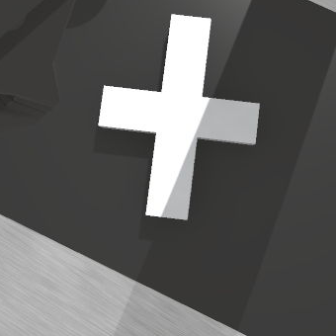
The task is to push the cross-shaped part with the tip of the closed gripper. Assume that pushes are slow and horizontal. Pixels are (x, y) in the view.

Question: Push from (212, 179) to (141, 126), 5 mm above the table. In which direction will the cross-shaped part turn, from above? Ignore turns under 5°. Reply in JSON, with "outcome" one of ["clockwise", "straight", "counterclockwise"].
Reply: {"outcome": "clockwise"}
